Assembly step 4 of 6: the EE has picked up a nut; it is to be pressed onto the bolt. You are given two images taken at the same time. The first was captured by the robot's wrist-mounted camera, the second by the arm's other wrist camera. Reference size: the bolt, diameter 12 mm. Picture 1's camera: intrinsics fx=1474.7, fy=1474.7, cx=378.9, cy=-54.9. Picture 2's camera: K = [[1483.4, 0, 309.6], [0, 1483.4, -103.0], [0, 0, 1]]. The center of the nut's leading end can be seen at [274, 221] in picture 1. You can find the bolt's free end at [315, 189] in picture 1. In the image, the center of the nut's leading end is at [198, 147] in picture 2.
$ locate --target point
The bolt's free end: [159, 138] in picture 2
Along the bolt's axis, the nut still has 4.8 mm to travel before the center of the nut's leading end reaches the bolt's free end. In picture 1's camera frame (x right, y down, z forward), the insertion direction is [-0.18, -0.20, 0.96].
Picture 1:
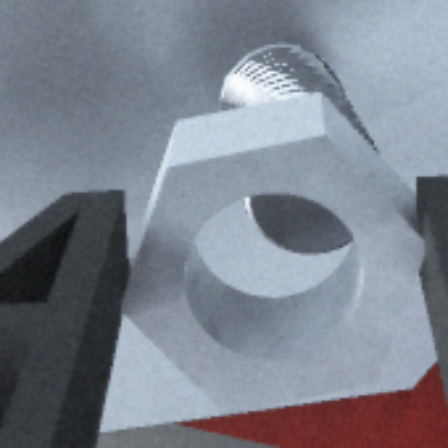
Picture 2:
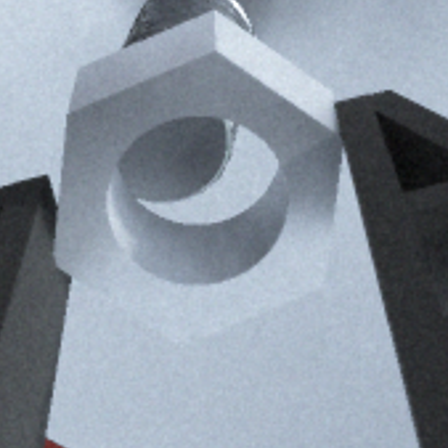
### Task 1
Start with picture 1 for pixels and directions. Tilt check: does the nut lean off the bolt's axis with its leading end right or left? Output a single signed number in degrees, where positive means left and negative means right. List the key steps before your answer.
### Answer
Leading end at [274, 221]
10 mm back along its center line: [274, 276]
If it were straight, that would be at [290, 274]
The difference has a component of 15.8 px left
At about 14.29 px/mm, that's 15.8 / 14.29 = 1.1 mm
Its rear end leans asin(1.1 / 10) = 6° that way, so its leading end points right
Answer: -6
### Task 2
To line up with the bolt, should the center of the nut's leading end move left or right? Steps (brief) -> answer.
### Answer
Leading end at [274, 221], bolt at [315, 189]
Gap along the axis ≈ 4.8 mm
Pushed straight on, it lands at [267, 198]
Its miss has a component of 48.6 px left
Scale that way ≈ 12.49 px/mm
Offset = 48.6 / 12.49 = 3.9 mm
Answer: Right
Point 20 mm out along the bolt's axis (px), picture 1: [357, 294]
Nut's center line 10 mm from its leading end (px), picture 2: [198, 200]
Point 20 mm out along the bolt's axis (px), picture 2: [118, 256]
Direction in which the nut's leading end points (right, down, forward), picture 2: [-0.07, -0.21, 0.98]
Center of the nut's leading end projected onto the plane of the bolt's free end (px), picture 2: [205, 123]
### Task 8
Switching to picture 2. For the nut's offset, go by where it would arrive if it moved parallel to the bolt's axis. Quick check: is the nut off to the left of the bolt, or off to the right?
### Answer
It's off to the right.
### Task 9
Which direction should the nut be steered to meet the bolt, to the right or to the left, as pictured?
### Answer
It should be steered to the left.
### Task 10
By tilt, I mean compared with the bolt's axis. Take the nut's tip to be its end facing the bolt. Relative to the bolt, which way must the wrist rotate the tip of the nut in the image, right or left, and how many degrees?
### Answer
Right, 5 degrees
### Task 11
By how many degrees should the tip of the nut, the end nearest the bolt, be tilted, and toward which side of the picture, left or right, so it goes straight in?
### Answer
5° to the right
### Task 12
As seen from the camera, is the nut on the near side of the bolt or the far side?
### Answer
near
